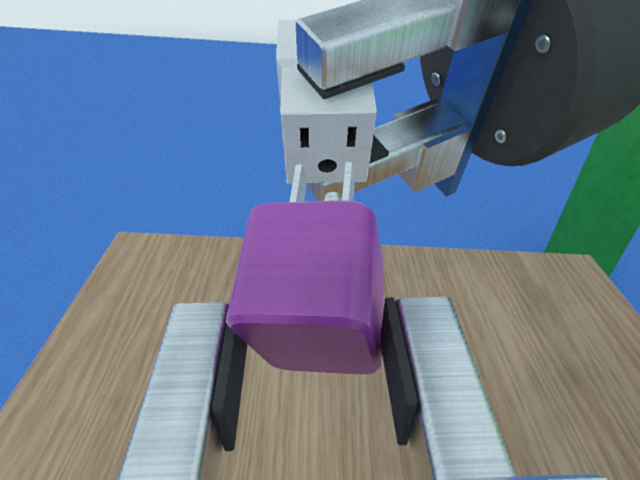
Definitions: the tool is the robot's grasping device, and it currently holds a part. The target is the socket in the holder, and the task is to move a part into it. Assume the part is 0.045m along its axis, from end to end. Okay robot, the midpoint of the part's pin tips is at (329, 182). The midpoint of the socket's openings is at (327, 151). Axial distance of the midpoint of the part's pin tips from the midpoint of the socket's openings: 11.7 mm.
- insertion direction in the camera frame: [-0.03, -0.83, 0.56]
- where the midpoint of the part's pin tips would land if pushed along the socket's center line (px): (327, 151)
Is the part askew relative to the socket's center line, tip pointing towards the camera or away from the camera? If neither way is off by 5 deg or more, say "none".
none
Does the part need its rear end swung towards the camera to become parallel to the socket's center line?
yes
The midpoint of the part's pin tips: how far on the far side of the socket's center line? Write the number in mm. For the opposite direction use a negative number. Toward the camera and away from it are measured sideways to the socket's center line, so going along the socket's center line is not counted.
0.0
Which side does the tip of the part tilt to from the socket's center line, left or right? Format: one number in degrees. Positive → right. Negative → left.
8
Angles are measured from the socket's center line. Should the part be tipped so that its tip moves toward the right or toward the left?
Its tip should move toward the left.
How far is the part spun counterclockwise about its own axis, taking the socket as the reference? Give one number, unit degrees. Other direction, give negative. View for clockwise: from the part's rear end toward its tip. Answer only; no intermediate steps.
11
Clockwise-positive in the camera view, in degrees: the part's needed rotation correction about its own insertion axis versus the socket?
11°
